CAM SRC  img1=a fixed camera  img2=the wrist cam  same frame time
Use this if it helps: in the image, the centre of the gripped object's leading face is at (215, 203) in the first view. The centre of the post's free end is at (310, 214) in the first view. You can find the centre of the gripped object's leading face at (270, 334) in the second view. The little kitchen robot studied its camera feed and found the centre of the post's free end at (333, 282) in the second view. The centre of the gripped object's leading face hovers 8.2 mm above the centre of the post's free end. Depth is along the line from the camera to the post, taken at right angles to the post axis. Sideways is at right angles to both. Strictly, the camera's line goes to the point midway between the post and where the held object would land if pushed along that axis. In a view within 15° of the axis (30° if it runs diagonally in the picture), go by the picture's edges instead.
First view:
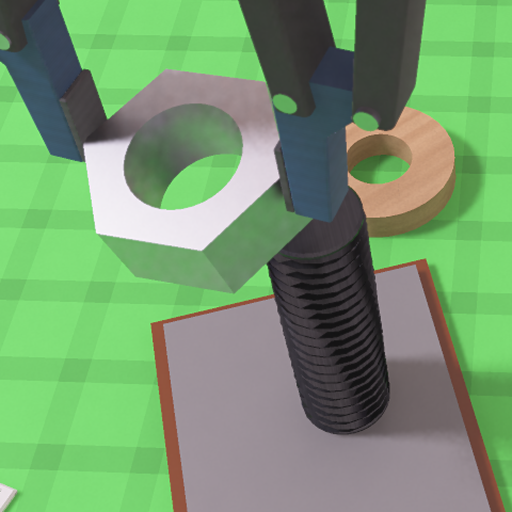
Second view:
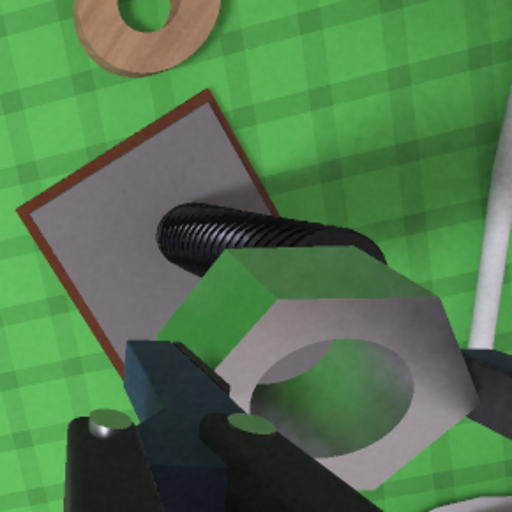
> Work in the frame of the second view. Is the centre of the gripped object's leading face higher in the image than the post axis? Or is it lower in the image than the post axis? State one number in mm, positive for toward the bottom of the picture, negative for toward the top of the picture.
+15.0
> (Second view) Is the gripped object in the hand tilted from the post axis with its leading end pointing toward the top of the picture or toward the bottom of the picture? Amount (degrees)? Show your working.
Leading end at (270, 334)
20 mm back along its center line: (327, 400)
If it were straight, that would be at (340, 375)
The difference has a component of 27.8 px toward the bottom of the picture
At about 6.13 px/mm, that's 27.8 / 6.13 = 4.5 mm
Its tail end leans asin(4.5 / 20) = 13° that way, so its leading end points toward the top of the picture
Answer: 13° up
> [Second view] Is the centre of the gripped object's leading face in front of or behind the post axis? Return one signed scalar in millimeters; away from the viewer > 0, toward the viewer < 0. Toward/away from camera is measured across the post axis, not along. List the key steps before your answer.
The second view: leading end at (270, 334), post at (333, 282)
The first view: leading end at (215, 203), post at (310, 214)
Let g be the gap along the axis, d the offset away from the second view's camera, and s the offset downward in the second view
s ≈ 15.0 mm
In the second view it looks -5.7 mm out along the axis: 0.59 g + 0.8 d - 0.08 s = -5.7
In the first view it looks 6.0 mm out along the axis: 0.65 g - 0.62 d - 0.44 s = 6.0
Solving: g = 8.2 mm, d = -11.7 mm
Answer: -11.7
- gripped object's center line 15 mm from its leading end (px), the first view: (192, 168)
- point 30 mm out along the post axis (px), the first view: (291, 118)
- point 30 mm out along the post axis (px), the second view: (469, 327)
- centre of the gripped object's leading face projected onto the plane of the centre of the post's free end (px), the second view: (248, 322)
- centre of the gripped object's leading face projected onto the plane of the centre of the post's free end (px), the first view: (222, 228)
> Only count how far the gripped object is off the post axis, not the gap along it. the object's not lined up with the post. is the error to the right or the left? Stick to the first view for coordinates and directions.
to the left
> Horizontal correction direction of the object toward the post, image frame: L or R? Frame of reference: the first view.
R
